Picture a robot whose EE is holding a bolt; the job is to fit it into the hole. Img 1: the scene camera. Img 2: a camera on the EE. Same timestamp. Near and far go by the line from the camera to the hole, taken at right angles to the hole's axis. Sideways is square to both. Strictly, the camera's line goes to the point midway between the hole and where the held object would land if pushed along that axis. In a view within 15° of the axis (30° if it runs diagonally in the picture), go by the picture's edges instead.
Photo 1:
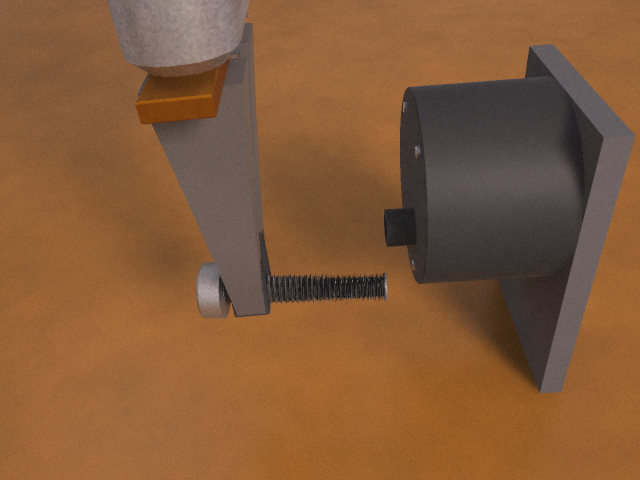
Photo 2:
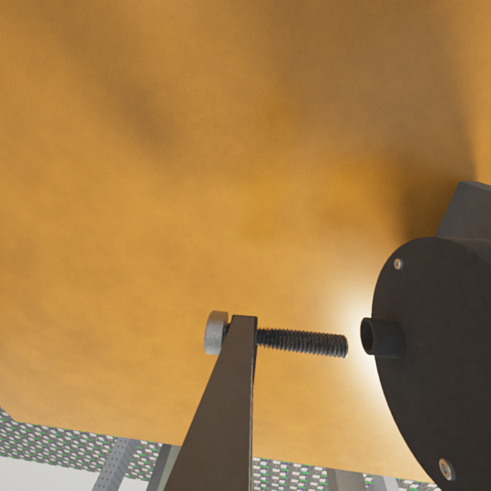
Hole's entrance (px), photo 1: (385, 228)
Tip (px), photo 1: (386, 287)
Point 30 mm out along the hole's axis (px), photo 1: (313, 233)
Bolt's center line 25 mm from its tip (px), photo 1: (324, 288)
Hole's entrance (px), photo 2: (366, 335)
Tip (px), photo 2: (344, 346)
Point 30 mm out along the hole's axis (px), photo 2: (297, 329)
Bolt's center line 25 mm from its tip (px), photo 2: (297, 341)
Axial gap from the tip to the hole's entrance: 1.9 mm
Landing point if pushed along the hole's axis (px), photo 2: (348, 346)
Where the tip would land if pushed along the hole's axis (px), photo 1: (391, 286)
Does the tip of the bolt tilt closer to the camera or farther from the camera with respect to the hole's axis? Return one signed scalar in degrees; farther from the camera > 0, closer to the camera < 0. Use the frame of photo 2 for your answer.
3
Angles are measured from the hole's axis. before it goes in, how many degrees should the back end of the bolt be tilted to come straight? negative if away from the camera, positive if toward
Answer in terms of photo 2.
-3°
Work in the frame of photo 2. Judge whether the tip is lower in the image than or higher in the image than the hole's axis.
Lower
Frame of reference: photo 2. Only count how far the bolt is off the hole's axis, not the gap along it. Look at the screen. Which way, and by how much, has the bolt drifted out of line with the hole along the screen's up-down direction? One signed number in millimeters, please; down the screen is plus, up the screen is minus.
+5.8 mm
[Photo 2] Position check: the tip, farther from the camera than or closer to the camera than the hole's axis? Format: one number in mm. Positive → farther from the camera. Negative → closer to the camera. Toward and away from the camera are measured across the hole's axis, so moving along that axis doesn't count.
25.3
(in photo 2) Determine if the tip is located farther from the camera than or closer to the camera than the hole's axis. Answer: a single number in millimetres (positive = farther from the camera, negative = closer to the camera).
25.3
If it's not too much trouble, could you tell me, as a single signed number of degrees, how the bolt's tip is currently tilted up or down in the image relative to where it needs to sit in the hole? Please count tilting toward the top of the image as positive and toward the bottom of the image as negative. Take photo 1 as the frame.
-2°
